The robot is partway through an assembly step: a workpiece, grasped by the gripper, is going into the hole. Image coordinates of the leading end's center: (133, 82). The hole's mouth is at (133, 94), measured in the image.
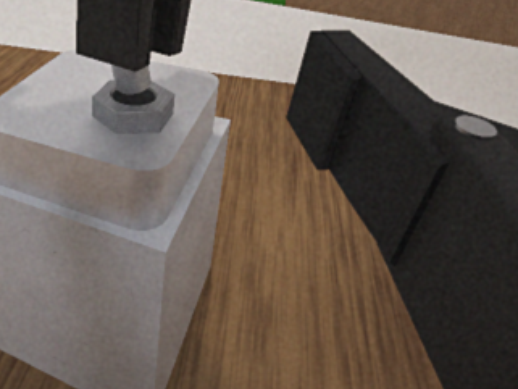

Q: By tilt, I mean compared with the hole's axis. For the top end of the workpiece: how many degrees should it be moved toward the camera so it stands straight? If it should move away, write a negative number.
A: -12.7°
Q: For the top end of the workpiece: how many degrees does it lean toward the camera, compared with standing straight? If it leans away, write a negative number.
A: +12.7°
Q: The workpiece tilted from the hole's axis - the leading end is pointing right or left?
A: Right
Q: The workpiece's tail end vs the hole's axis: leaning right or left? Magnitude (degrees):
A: 9.6° left
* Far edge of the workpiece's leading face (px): (132, 71)
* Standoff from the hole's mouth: 4.6 mm
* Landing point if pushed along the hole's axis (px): (132, 95)
